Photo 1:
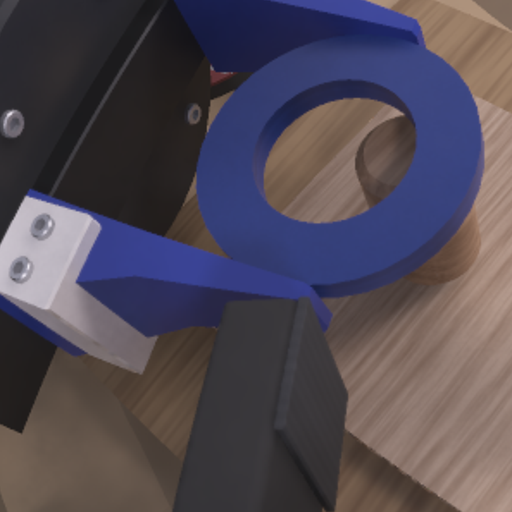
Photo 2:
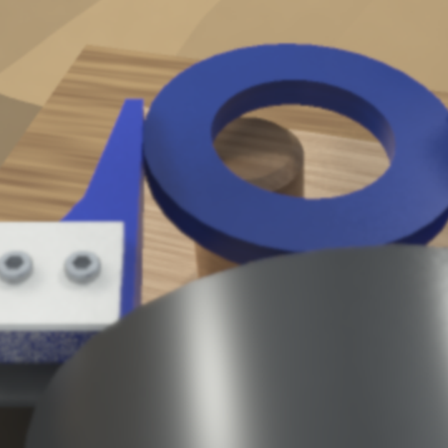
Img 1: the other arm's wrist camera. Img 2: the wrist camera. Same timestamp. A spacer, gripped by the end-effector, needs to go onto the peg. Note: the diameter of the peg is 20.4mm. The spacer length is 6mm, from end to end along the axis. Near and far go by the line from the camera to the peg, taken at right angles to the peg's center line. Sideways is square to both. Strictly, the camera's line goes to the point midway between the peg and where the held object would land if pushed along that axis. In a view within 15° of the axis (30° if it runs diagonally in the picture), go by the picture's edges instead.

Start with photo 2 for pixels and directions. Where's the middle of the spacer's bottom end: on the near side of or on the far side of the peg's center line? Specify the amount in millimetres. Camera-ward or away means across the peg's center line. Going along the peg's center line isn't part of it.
near side, 8.2 mm

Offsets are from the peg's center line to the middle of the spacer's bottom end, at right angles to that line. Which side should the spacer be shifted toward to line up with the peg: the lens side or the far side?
the far side
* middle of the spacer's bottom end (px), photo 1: (341,164)
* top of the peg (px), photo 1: (407,149)
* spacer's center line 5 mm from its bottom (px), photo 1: (333,148)
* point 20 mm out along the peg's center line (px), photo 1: (387,72)
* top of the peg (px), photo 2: (244,146)
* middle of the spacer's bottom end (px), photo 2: (299,160)
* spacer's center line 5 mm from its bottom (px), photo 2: (302,137)
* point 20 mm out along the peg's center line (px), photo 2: (239,50)
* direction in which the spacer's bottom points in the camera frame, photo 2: [0.00, 0.76, 0.64]
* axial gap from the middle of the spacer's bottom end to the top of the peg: 3.8 mm
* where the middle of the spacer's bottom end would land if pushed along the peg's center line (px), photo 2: (299,178)
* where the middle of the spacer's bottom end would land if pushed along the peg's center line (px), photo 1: (346,177)
